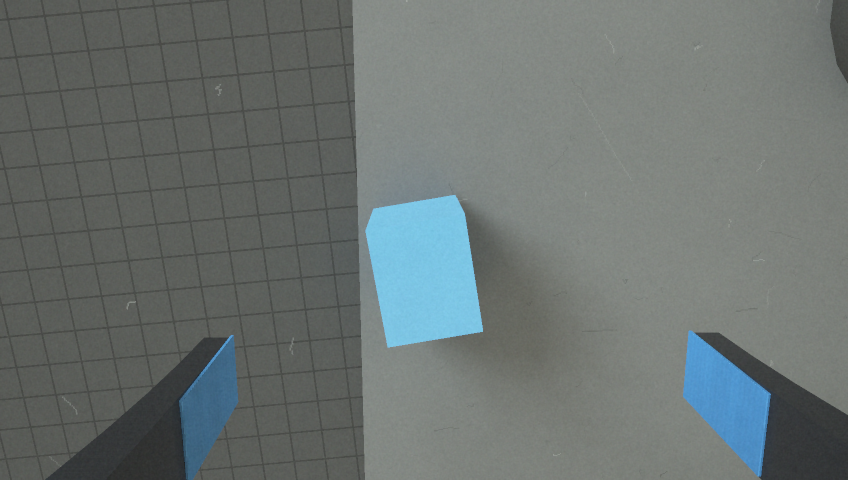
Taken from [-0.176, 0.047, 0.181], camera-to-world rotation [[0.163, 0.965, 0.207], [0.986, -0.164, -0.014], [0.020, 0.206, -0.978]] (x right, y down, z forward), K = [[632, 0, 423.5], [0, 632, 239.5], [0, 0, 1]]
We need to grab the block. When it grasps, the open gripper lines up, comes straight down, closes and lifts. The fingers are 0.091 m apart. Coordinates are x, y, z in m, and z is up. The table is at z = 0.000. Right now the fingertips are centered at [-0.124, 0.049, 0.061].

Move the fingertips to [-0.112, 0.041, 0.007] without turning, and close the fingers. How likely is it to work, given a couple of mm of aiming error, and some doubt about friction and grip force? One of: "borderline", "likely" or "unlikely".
unlikely
